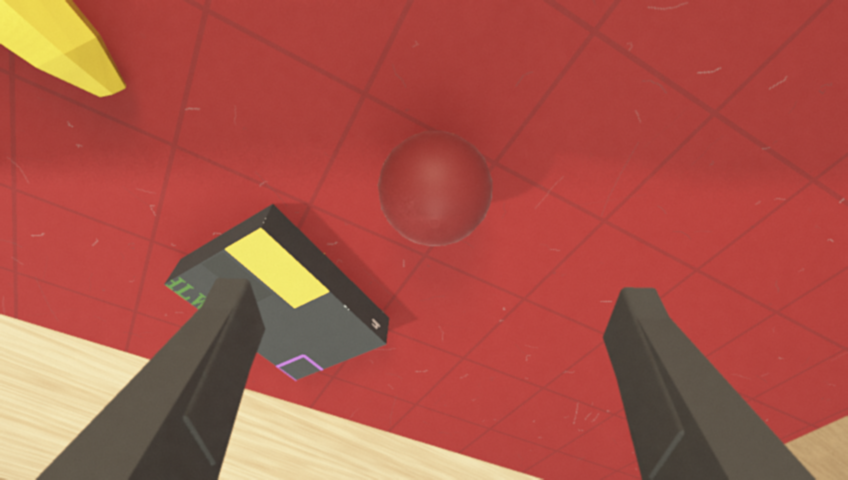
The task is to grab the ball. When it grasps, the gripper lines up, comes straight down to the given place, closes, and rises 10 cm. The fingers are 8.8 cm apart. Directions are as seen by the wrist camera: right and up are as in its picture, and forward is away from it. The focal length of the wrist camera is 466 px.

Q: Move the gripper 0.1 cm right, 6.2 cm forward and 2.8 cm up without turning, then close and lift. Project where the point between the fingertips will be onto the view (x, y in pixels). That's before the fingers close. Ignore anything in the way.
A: (431, 212)

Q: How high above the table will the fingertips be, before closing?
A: 2.4 cm

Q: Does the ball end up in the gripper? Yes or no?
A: Yes
